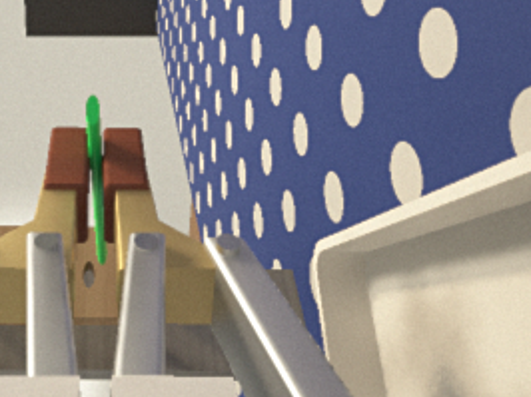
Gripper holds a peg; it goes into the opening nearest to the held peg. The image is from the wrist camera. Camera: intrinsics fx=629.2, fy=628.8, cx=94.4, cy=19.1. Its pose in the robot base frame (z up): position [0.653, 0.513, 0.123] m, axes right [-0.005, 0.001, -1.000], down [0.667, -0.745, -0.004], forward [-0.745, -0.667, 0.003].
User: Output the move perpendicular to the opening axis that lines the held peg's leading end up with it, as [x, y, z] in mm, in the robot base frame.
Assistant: [2.1, 0.0, 4.2]
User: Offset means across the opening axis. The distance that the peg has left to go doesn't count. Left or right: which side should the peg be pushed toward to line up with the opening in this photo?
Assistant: left
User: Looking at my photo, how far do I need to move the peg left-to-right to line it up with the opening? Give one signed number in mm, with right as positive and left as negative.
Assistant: -4.2 mm
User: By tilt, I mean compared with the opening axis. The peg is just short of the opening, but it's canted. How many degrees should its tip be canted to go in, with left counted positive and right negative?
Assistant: +2.1°
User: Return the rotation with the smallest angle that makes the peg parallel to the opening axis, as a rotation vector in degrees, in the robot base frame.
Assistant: [-2, 0, 4]
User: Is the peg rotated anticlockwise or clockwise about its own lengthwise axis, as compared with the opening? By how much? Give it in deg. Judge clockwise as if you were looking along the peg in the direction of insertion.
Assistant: 0.0°
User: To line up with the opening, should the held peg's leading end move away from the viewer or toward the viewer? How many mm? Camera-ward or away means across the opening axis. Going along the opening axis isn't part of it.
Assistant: 2.1 mm toward
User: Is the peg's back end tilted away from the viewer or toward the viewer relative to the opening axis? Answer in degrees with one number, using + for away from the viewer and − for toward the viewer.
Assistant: -4.4
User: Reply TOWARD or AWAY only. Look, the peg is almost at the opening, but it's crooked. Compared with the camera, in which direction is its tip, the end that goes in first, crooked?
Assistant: AWAY
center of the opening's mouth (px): (88, 274)
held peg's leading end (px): (102, 251)
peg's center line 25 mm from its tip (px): (99, 213)
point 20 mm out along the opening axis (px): (88, 242)
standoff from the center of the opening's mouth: 10.4 mm
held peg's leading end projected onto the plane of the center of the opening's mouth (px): (101, 268)
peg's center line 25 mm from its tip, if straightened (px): (102, 207)
